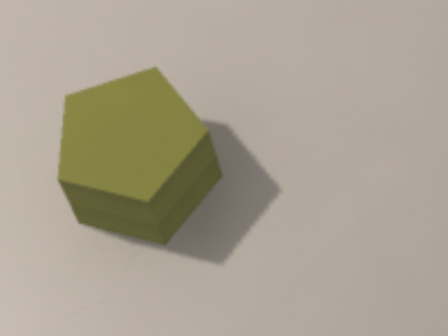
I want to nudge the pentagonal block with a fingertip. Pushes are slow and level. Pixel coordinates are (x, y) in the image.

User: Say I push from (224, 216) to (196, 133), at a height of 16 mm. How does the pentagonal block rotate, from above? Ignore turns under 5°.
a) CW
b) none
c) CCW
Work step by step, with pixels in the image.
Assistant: In the image, it goes mostly up.
The center of mass is at (136, 157).
The push's line passes right of the center of mass.
Pushing up, right of the center of mass, turns it counterclockwise.
Answer: c
